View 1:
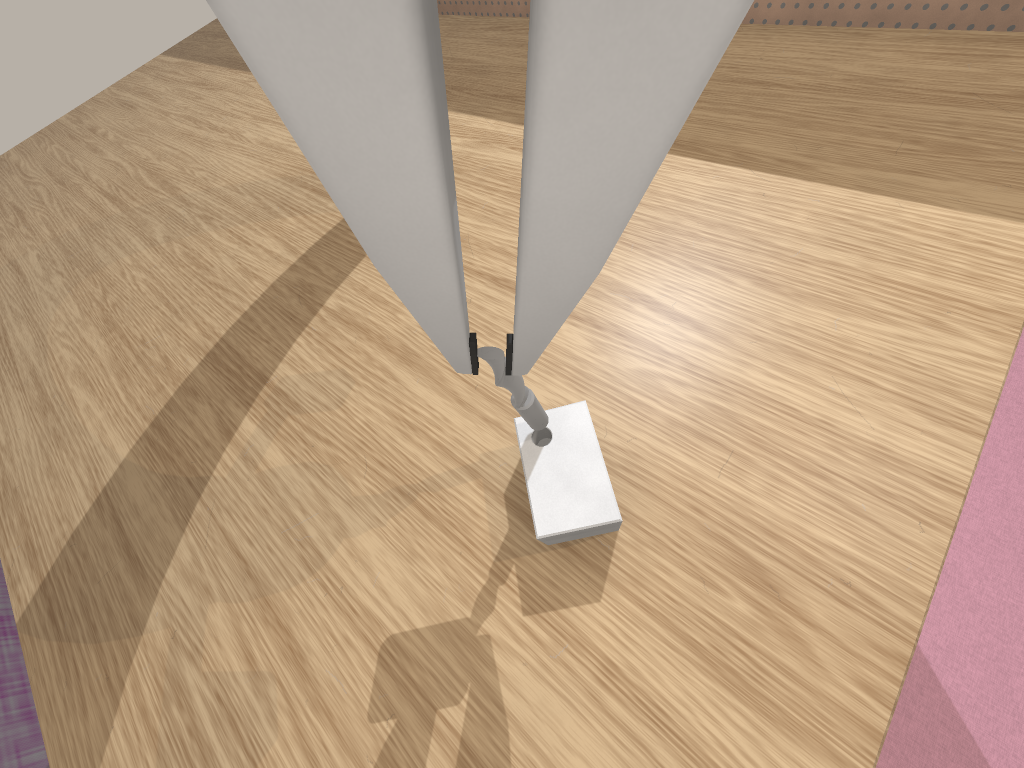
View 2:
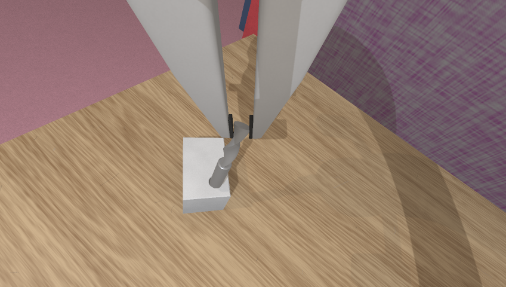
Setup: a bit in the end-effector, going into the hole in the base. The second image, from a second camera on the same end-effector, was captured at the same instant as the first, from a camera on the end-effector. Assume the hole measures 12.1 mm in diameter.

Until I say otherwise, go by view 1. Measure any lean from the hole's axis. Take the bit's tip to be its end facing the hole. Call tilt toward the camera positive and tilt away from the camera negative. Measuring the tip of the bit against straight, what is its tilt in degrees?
-2°

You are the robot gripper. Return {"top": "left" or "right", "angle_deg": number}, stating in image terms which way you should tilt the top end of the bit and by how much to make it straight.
{"top": "right", "angle_deg": 5}

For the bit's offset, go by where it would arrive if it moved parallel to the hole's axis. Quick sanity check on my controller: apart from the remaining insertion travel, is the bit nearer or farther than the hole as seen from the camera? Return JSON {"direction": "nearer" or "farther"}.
{"direction": "farther"}

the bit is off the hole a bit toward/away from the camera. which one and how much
away, 6 mm

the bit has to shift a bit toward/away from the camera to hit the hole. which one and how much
toward, 6 mm
